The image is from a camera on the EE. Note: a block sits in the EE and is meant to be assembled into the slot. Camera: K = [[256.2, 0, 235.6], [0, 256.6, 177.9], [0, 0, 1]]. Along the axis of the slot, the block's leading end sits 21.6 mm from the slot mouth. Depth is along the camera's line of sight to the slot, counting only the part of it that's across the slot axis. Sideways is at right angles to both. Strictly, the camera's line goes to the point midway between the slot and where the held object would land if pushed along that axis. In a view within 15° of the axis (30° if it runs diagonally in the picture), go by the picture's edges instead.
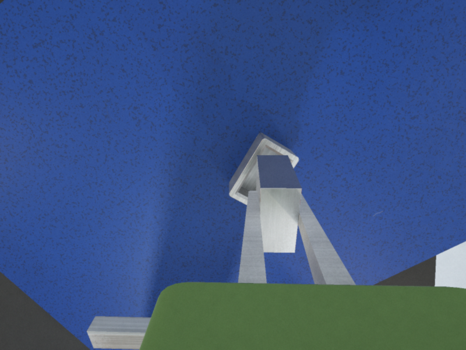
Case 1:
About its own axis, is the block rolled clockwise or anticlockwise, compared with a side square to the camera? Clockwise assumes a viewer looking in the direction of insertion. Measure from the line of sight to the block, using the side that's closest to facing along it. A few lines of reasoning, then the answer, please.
Across its leading end, its midline runs from [256, 182] to [285, 182]
Square to the camera, that would run from [256, 185] to [285, 179]
So it's rolled about 12° clockwise
Final answer: clockwise
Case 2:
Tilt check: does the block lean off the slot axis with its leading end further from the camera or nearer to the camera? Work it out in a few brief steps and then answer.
If it were straight, the block would be seen about 22° from end-on
It's seen about 27° from end-on
Its tail end leans 27 - 22 = 5° further from the camera, so its leading end points nearer to the camera
Final answer: nearer
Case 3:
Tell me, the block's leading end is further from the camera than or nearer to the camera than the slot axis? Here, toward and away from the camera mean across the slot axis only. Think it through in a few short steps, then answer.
Leading end at [270, 182], slot at [263, 177]
Gap along the axis ≈ 21.6 mm
Pushed straight in, it lands at [266, 173]
Its miss has a component of 2.8 px nearer to the camera
Scale that way ≈ 1.17 px/mm
Offset = 2.8 / 1.17 = 2.4 mm
Final answer: nearer
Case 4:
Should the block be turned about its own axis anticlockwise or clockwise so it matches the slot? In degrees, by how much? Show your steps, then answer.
Across its leading end, its midline runs from [256, 182] to [285, 182]
Matched to the slot, that would run from [258, 175] to [283, 189]
So it's rolled about 31° anticlockwise
Final answer: 31° clockwise
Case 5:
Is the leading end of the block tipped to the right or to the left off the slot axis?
right
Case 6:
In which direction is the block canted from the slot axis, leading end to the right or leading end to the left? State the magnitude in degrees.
6° right
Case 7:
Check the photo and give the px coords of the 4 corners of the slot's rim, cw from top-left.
[266, 147], [289, 161], [260, 205], [237, 193]
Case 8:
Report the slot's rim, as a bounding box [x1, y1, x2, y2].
[237, 147, 289, 205]
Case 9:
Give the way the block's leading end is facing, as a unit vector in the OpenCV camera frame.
[0.03, -0.43, 0.90]
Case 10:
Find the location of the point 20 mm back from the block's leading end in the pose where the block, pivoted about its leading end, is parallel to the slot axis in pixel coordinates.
[275, 193]
